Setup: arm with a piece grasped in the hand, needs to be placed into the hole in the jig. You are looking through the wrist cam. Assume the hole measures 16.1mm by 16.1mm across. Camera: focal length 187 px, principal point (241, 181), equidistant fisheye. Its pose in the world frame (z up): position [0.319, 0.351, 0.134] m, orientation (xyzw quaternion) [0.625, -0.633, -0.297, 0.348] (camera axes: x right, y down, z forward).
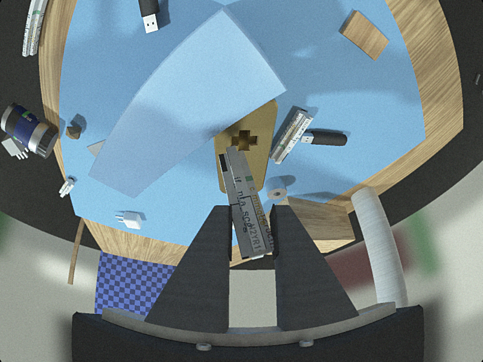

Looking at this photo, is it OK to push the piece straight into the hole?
Not yet. Tilt the piece's back end 9° to the left, pivoting on its tip. Shift the piece 9 mm to the right. Then push it straight in.

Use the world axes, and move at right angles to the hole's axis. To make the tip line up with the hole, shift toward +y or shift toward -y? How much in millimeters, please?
9 mm -y

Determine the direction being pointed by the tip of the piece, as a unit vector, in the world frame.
[-0.01, 0.16, -0.99]

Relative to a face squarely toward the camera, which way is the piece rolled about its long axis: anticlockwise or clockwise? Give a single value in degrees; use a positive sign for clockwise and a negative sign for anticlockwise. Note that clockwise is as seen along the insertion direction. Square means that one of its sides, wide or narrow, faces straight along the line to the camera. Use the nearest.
8

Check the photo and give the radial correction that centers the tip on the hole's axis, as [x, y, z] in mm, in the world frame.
[0.5, -8.7, 0.0]

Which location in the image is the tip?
(231, 155)

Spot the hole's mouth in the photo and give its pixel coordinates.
(244, 141)

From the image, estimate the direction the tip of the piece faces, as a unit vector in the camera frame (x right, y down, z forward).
[-0.23, -0.79, 0.57]

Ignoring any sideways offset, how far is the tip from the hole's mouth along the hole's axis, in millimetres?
12 mm

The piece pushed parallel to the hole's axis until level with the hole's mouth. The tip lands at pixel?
(230, 142)
